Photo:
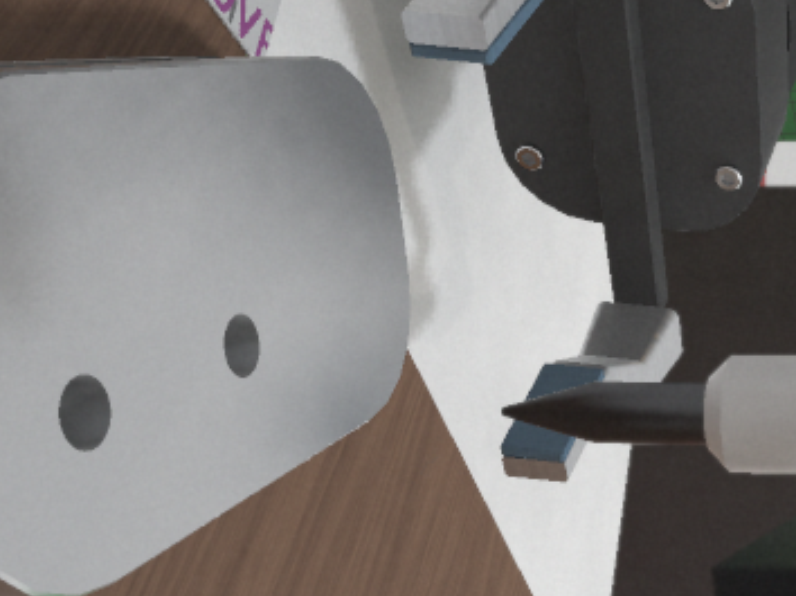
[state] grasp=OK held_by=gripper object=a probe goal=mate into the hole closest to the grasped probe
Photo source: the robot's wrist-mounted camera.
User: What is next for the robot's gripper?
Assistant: It's lined up and straight, so guide it straight in.
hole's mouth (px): [85, 412]
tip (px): [503, 411]
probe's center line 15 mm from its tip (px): [658, 413]
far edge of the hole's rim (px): [111, 412]
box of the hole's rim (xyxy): [58, 374, 110, 451]
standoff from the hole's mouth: 40 mm
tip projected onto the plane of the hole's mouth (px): [84, 410]
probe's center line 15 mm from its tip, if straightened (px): [659, 411]
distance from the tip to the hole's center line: 0 mm
